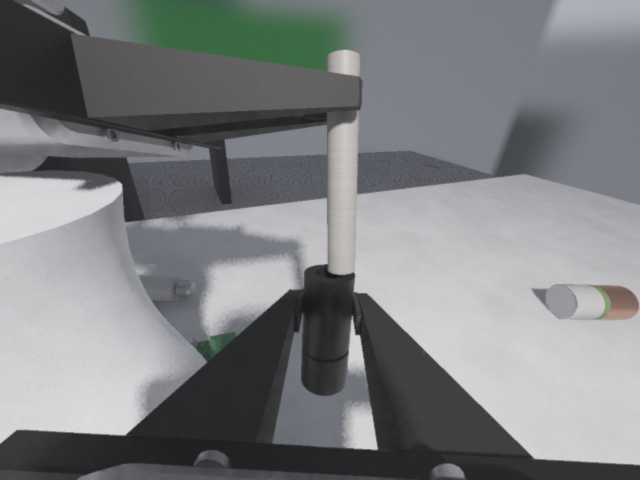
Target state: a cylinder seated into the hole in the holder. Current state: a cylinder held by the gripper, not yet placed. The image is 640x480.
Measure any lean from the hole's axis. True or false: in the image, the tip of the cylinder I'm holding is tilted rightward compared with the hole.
True
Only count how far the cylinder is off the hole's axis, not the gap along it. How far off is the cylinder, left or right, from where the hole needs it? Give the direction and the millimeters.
4.5 mm right
